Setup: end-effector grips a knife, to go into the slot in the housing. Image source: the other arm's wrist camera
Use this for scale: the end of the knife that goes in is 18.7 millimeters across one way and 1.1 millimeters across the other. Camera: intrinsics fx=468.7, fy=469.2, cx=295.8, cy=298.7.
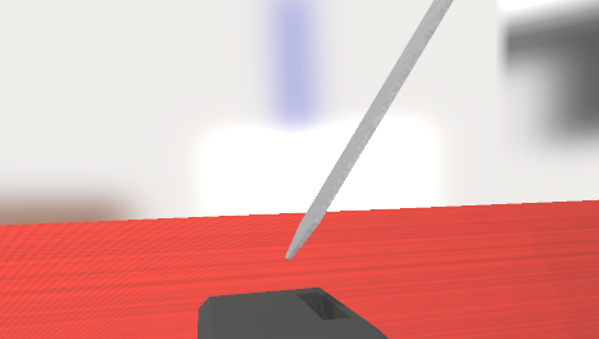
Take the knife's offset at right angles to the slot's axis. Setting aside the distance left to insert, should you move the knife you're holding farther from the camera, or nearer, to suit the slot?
Nearer
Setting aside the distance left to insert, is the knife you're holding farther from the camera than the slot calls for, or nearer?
Farther
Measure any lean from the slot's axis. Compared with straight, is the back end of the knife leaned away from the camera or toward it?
Away from the camera
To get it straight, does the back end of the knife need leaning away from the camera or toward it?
Toward the camera
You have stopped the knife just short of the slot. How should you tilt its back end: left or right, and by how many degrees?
Left, 33.8°
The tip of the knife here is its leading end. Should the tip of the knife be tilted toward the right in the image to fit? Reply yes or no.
yes
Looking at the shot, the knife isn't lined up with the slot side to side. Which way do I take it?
Right
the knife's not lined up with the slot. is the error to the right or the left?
to the left
